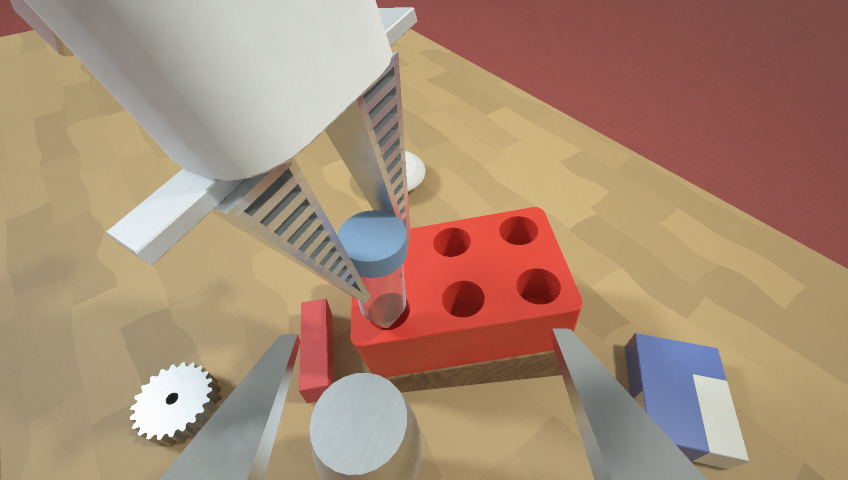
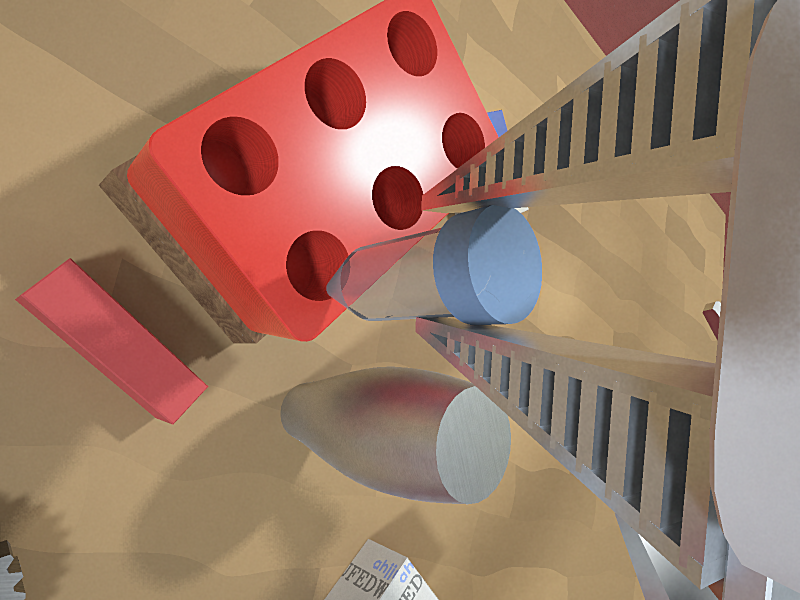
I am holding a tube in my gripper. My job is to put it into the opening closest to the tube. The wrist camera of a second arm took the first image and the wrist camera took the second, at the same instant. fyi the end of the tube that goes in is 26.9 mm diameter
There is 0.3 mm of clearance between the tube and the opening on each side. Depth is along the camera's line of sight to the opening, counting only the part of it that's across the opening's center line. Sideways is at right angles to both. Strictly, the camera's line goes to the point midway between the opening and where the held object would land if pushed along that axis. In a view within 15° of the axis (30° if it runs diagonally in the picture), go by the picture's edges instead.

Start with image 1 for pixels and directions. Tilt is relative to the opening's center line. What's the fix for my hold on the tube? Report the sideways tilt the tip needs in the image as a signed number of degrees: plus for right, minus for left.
7°

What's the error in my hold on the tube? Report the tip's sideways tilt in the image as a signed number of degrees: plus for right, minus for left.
-7°

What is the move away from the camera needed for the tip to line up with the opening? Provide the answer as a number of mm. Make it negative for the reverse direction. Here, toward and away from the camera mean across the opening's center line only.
9.1

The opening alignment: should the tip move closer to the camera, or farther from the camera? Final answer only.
Farther

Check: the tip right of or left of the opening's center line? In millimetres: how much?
Left, 4.7 mm

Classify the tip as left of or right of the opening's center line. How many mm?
Left, 4.7 mm
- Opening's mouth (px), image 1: (389, 310)
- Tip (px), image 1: (386, 323)
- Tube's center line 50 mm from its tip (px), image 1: (378, 276)
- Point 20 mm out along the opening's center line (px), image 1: (382, 294)
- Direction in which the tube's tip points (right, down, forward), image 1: [0.01, 0.66, 0.75]
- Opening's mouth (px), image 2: (319, 265)
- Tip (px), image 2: (333, 288)
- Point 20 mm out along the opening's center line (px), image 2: (344, 263)
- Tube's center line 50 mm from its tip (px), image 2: (422, 276)
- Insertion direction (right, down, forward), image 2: [-0.58, -0.01, 0.82]
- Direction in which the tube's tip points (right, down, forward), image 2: [-0.66, 0.07, 0.75]
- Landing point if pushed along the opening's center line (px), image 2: (330, 288)
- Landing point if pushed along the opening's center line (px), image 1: (387, 325)
